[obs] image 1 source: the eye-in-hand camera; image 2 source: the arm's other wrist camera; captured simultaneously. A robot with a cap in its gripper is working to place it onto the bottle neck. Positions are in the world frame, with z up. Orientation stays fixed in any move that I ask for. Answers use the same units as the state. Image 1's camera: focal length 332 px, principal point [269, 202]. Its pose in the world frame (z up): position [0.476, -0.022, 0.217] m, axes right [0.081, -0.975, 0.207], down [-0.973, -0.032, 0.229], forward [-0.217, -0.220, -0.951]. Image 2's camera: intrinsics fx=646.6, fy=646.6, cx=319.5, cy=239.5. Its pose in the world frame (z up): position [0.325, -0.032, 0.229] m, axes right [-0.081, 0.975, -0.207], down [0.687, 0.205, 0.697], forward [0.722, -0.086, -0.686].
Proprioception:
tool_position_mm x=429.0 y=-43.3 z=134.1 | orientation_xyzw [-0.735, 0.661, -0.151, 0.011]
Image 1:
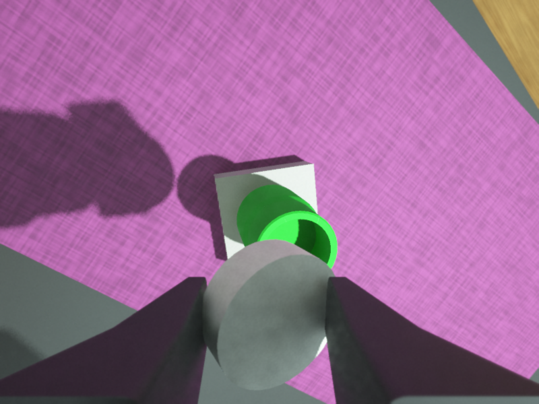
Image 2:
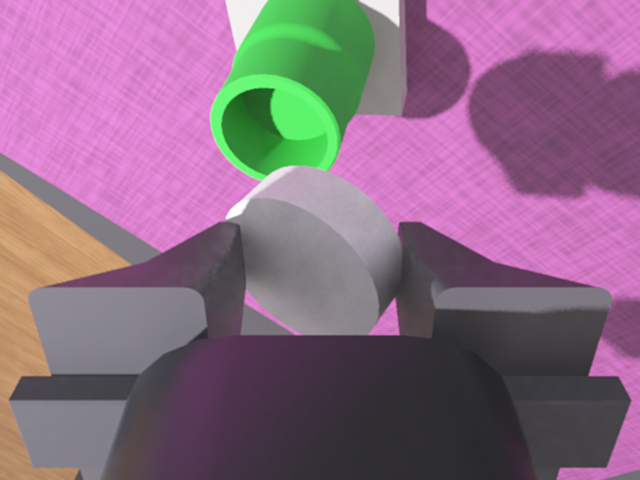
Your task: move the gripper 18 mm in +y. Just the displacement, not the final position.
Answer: x=0.0 y=18.0 z=0.0

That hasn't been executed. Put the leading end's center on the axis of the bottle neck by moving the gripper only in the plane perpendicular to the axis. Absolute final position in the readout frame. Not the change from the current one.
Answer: x=430.3 y=-64.4 z=134.1
